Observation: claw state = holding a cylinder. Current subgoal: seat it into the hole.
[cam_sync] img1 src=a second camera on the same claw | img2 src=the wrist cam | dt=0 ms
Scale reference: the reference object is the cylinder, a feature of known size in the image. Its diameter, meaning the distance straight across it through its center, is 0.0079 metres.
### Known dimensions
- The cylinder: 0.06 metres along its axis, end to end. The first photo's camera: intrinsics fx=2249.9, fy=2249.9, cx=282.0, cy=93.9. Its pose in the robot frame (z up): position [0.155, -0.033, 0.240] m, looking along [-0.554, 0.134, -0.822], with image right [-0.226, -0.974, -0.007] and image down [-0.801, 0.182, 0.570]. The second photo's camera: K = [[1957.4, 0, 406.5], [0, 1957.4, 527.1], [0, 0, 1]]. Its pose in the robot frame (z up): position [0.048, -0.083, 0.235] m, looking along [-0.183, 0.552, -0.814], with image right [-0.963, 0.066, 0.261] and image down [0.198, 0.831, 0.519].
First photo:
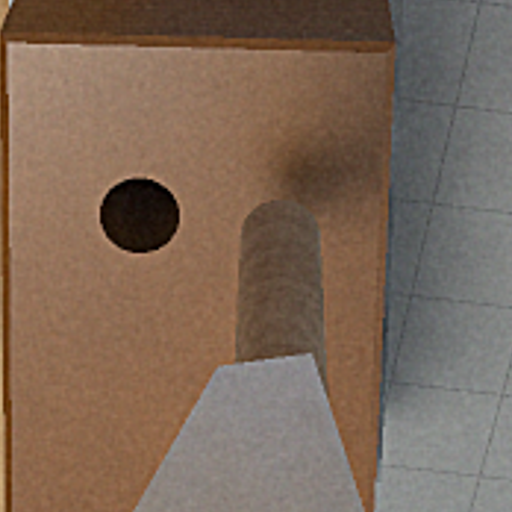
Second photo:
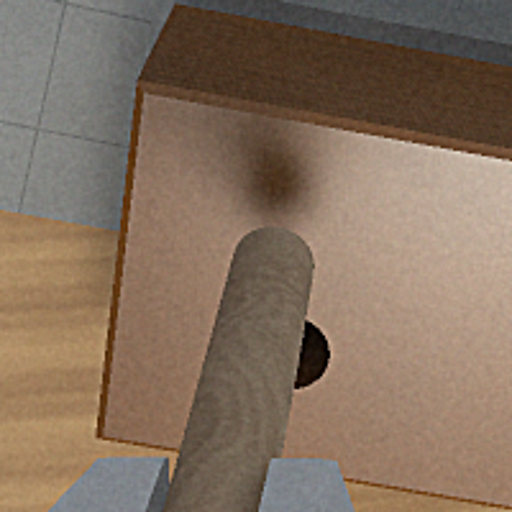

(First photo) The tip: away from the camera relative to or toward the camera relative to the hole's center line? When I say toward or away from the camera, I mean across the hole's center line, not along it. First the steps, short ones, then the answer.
The first photo: tip at [280, 234], hole at [139, 215]
The second photo: tip at [273, 262], hole at [290, 353]
Let g be the gap along the axis, d the offset away from the first photo's camera, and s the offset to the right in the first photo
s ≈ 14.4 mm
In the first photo it looks -0.4 mm out along the axis: 0.36 g + 0.93 d - 0.08 s = -0.4
In the second photo it looks -8.3 mm out along the axis: 0.42 g + 0.04 d - 0.91 s = -8.3
Solving: g = 11.8 mm, d = -3.8 mm
Final answer: toward
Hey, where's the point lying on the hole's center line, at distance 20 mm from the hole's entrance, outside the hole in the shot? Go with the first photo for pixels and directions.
[127, 290]
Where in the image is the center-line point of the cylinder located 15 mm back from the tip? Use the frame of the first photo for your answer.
[280, 293]
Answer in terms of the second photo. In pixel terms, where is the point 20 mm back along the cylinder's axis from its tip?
[254, 347]
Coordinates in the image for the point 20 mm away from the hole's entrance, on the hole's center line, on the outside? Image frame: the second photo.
[274, 438]
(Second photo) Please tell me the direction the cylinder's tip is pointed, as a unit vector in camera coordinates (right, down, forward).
[0.02, -0.49, 0.87]
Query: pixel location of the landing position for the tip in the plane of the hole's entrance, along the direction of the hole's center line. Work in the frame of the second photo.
[283, 219]
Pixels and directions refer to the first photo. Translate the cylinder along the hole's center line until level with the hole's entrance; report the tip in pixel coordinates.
[280, 193]
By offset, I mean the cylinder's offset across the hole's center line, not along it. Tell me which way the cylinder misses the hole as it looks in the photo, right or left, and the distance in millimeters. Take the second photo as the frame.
Left, 3.4 millimeters
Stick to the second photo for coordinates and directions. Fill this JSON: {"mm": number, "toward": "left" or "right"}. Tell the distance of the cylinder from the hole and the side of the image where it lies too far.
{"mm": 3.4, "toward": "left"}
